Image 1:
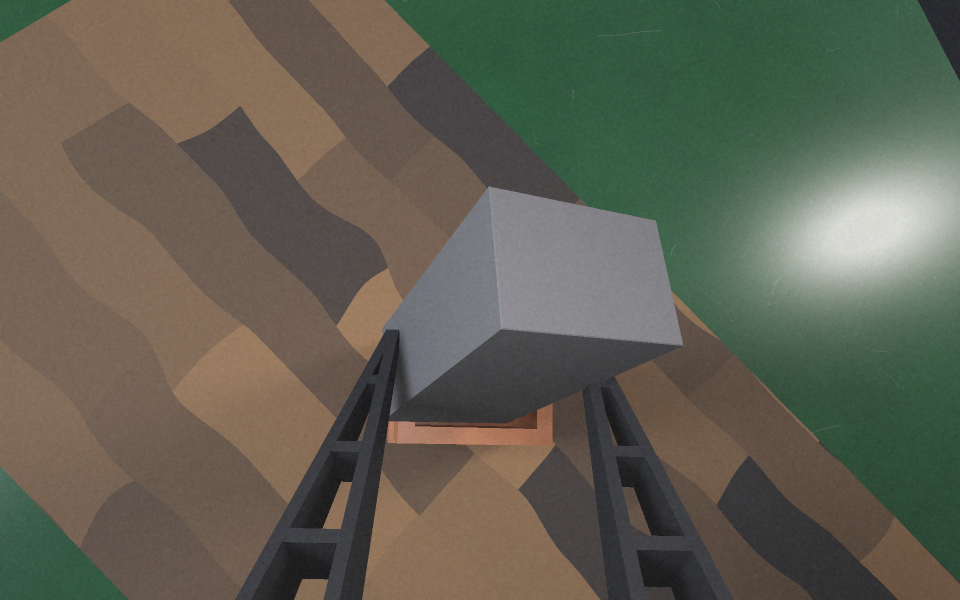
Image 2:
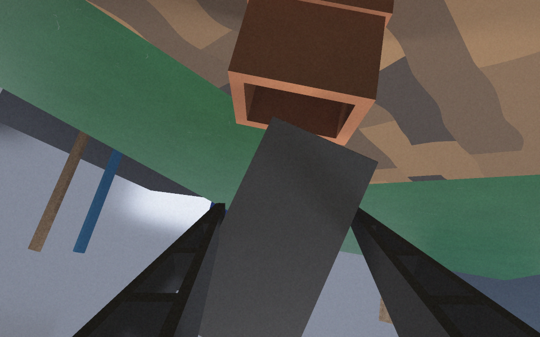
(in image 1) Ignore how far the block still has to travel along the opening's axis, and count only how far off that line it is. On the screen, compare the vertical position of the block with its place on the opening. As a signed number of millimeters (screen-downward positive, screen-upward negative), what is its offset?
-1.2 mm

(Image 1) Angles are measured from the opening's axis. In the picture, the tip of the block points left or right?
left

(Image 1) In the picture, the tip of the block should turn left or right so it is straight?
right

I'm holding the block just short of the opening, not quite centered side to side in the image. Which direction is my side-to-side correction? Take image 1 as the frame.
Rightward.

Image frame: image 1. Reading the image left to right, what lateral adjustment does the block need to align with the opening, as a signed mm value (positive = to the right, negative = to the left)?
+13.7 mm

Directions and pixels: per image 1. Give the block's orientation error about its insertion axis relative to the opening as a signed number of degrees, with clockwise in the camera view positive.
-2°

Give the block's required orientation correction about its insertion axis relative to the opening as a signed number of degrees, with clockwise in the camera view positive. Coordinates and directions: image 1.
2°

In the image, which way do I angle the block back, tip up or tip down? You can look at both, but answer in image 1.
Tip up
